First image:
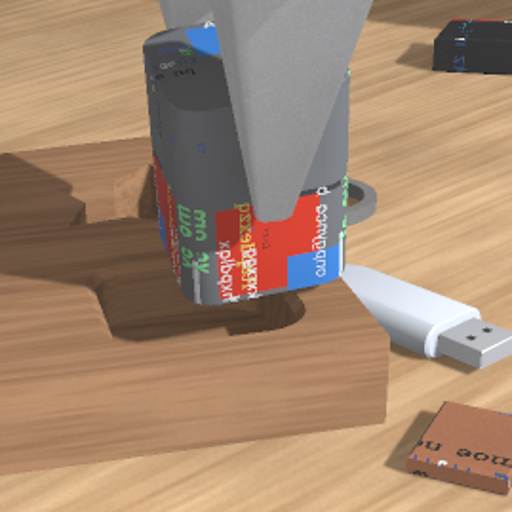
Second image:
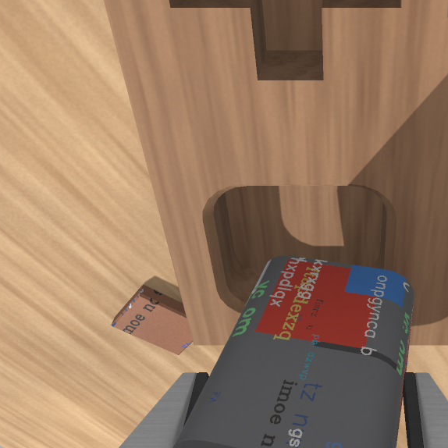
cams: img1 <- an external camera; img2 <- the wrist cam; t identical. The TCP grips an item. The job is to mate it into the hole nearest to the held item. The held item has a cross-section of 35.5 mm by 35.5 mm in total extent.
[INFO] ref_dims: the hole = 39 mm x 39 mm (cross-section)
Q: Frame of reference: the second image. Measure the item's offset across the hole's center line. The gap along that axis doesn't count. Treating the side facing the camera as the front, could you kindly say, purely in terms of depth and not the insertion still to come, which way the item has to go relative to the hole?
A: Toward the front
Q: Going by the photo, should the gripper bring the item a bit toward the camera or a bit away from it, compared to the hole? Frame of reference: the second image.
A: A bit toward the camera, 14.4 mm.
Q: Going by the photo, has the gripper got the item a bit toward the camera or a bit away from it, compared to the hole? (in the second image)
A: A bit away from the camera, 14.4 mm.
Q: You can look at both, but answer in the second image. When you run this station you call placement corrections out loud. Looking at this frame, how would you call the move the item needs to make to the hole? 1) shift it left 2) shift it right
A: 1
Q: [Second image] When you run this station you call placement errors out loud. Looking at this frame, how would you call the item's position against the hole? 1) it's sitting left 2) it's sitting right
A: 2
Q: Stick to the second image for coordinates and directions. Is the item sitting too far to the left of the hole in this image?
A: No
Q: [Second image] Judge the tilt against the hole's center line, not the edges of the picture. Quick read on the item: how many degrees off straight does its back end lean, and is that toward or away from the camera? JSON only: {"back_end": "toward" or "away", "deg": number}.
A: {"back_end": "toward", "deg": 4}
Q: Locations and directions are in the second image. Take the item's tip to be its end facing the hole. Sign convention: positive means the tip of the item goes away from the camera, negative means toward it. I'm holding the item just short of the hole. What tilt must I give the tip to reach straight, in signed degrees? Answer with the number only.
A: -4
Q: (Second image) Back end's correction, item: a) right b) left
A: a
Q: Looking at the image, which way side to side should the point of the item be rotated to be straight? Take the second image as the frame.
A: Left
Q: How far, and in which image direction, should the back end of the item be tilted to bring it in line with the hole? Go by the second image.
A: 12° to the right
